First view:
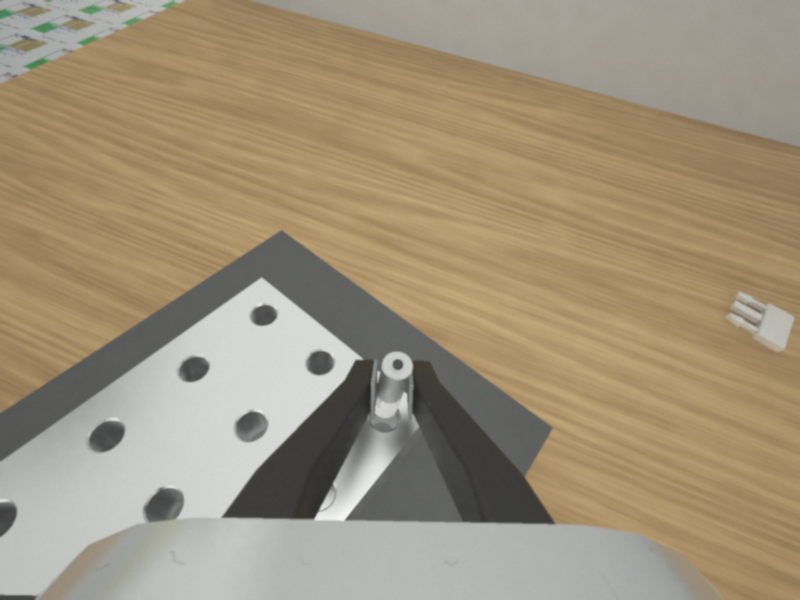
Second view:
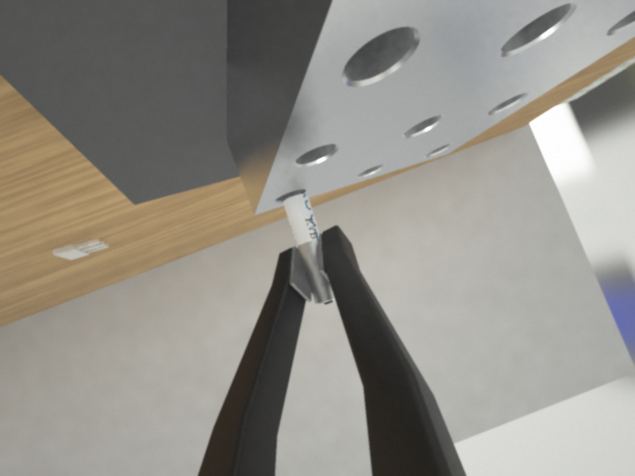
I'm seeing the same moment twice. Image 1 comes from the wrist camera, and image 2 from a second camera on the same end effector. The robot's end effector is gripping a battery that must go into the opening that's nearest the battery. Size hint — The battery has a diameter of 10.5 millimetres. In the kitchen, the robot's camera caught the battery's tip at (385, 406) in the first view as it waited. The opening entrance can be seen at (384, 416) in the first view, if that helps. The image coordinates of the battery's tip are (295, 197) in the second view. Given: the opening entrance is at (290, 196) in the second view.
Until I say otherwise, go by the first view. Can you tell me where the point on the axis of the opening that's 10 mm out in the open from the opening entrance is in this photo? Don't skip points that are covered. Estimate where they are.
(386, 407)
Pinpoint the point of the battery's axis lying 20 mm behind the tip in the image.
(390, 390)
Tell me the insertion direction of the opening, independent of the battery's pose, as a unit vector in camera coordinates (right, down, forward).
[-0.08, 0.58, 0.81]
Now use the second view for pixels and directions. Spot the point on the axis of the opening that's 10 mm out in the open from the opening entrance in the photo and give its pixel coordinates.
(299, 219)
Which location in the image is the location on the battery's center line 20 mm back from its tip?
(309, 243)
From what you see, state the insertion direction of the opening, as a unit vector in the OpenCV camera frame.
[-0.36, -0.93, 0.05]
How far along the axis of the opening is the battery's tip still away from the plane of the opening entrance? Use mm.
0 mm
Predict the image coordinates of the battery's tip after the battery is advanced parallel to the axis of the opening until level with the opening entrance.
(294, 196)
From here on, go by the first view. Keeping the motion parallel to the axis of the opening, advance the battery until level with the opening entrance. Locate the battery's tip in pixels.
(385, 406)
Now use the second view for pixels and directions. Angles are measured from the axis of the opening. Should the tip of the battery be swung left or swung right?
It should be swung left.
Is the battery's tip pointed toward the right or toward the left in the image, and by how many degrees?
Toward the right, 3°
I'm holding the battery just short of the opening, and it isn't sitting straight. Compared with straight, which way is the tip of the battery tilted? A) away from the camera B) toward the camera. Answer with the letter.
A
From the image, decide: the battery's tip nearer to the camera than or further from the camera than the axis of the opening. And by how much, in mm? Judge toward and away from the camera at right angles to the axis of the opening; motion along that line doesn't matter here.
4 mm further
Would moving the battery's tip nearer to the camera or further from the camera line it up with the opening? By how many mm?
4 mm nearer
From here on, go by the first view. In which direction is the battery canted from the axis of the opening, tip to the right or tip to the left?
Left
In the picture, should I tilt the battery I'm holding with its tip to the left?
No
